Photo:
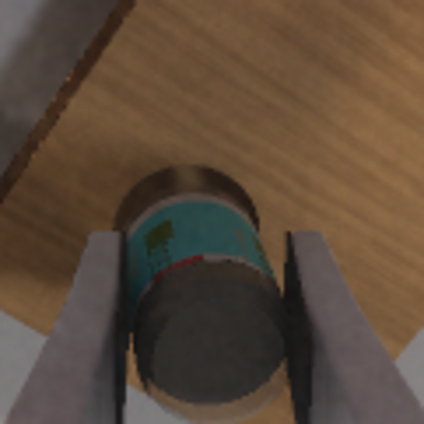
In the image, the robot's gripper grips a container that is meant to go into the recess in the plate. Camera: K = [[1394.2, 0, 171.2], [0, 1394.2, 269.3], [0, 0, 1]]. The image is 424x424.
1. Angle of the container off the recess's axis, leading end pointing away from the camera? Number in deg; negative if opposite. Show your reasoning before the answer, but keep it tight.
If it were straight, the container would be seen about 22° from end-on
It's seen about 23° from end-on
Its back end leans 23 - 22 = 1° further from the camera, so its leading end points nearer to the camera
Answer: -1
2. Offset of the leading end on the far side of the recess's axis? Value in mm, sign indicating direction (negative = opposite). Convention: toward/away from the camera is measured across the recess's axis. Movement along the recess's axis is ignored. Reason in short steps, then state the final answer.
Leading end at [187, 245], recess at [186, 235]
Gap along the axis ≈ 1.8 mm
Pushed straight in, it lands at [186, 241]
Its miss has a component of 6.1 px further from the camera
Scale that way ≈ 5.96 px/mm
Offset = 6.1 / 5.96 = 1.0 mm
Answer: 1.0
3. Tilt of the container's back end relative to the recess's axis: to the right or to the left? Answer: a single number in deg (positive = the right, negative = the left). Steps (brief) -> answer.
Leading end at [187, 245]
30 mm back along its center line: [210, 329]
If it were straight, that would be at [199, 329]
The difference has a component of 10.6 px to the right
At about 7.42 px/mm, that's 10.6 / 7.42 = 1.4 mm
Its back end leans asin(1.4 / 30) = 3° that way, so its leading end points to the left
Answer: 3
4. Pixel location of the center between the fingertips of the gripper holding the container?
[206, 287]
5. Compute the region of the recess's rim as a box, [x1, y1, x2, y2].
[112, 165, 260, 302]
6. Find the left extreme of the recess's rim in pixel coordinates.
[113, 245]
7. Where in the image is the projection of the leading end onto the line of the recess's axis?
[187, 239]
